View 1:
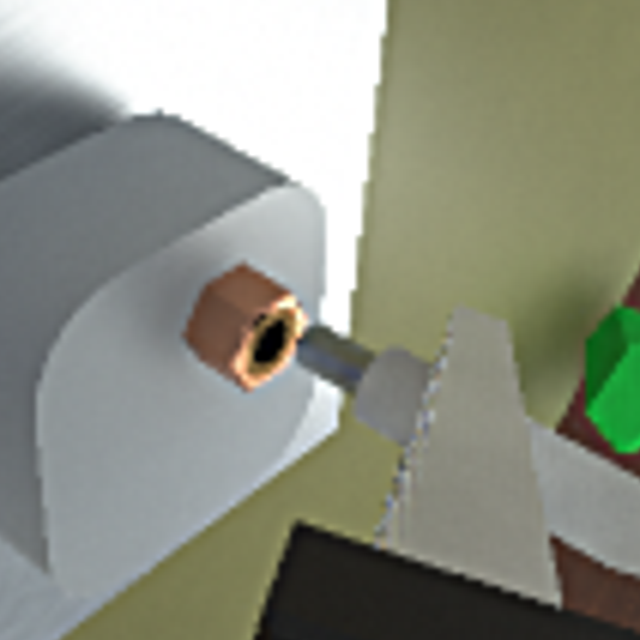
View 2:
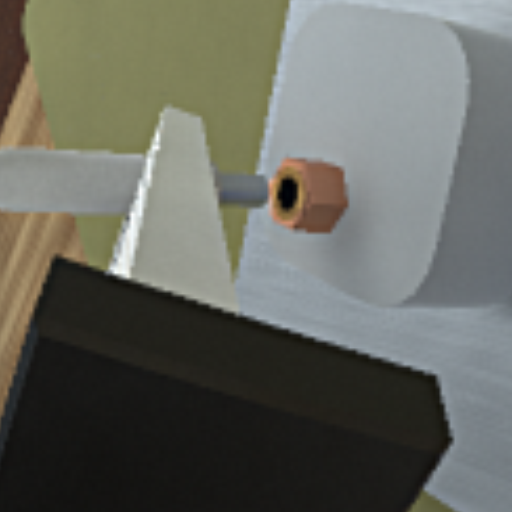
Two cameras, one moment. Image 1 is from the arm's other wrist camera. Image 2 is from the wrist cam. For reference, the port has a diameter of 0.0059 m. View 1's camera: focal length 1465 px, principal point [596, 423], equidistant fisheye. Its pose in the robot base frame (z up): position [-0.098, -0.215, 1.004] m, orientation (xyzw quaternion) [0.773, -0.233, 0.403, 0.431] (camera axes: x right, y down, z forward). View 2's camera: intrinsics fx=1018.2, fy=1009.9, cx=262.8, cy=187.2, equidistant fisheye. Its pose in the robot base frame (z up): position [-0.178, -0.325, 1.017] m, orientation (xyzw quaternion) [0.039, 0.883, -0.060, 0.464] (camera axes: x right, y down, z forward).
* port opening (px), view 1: [270, 343]
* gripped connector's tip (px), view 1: [305, 341]
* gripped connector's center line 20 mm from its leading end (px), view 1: [446, 421]
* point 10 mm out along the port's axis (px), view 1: [337, 384]
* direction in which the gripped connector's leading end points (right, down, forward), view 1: [-0.83, -0.45, 0.32]
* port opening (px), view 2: [287, 193]
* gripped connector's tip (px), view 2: [264, 191]
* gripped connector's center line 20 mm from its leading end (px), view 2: [155, 186]
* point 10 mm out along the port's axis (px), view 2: [236, 189]
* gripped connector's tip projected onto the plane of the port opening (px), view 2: [278, 192]
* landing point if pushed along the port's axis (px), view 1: [286, 329]

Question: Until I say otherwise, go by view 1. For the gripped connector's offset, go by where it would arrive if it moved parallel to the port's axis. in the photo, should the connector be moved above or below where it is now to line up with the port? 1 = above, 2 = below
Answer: 2

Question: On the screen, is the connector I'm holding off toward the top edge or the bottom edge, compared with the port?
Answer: top

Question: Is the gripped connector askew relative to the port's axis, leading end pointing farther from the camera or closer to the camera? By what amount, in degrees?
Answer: 1° farther

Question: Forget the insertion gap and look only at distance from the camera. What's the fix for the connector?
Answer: Move it toward the camera.

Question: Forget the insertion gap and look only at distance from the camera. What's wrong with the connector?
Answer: Too far from the camera.

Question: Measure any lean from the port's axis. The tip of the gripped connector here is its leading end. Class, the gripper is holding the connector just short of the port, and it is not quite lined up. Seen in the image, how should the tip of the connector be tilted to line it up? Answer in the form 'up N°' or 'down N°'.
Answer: up 2°

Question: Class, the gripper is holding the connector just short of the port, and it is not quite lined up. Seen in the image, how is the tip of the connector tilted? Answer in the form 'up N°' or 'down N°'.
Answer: down 2°
